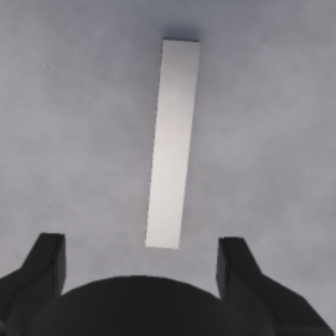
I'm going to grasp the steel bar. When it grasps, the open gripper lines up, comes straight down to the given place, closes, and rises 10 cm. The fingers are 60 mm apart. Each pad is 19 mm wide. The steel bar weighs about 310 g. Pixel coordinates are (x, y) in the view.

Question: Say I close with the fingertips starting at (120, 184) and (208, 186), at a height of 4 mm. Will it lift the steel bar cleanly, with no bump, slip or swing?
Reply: Yes
